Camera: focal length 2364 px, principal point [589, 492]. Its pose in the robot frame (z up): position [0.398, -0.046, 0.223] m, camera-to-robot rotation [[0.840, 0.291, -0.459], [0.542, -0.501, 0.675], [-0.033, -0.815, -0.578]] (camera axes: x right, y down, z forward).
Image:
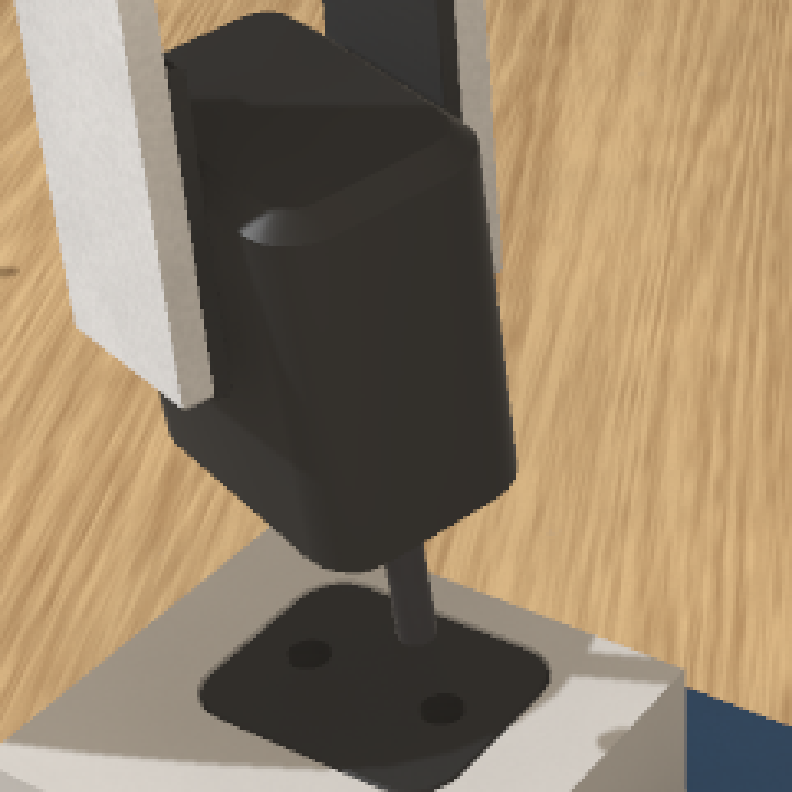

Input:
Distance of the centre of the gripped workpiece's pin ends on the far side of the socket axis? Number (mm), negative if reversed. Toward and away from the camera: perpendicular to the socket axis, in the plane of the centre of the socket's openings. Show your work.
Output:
Leading end at [366, 590], socket at [374, 681]
Gap along the axis ≈ 14.3 mm
Pushed straight in, it lands at [377, 690]
Its miss has a component of 9.4 px to the near side
Scale that way ≈ 5.62 px/mm
Offset = 9.4 / 5.62 = 1.7 mm
Final answer: -1.7
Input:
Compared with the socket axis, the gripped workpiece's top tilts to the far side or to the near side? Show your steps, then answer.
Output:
If it were straight, the gripped workpiece would be seen about 53° from end-on
It's seen about 47° from end-on
Its top leans 53 - 47 = 6° to the near side, so its leading end points to the far side
Final answer: Near side
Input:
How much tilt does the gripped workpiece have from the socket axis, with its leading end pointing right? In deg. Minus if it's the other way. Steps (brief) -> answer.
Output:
Leading end at [366, 590]
50 mm back along its center line: [297, 216]
If it were straight, that would be at [321, 185]
The difference has a component of 26.8 px left
At about 10.39 px/mm, that's 26.8 / 10.39 = 2.6 mm
Its top leans asin(2.6 / 50) = 3° that way, so its leading end points right
Final answer: +3
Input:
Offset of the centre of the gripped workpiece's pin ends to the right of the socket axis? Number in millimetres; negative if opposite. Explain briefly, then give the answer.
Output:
Leading end at [366, 590], socket at [374, 681]
Gap along the axis ≈ 14.3 mm
Pushed straight in, it lands at [377, 690]
Its miss has a component of 1.5 px right
Scale that way ≈ 8.84 px/mm
Offset = 1.5 / 8.84 = 0.2 mm
Final answer: +0.2
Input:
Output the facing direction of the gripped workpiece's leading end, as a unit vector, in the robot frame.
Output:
[-0.03, 0.11, -0.99]
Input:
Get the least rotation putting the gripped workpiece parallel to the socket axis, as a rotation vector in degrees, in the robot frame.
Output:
[-6, -2, 0]
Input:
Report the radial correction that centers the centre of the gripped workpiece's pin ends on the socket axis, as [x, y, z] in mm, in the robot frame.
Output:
[-1.2, 1.2, 0.0]
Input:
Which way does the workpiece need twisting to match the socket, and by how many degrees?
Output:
Counterclockwise, 18°
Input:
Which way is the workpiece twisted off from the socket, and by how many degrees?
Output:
Clockwise, 18°
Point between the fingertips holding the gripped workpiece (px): [292, 305]
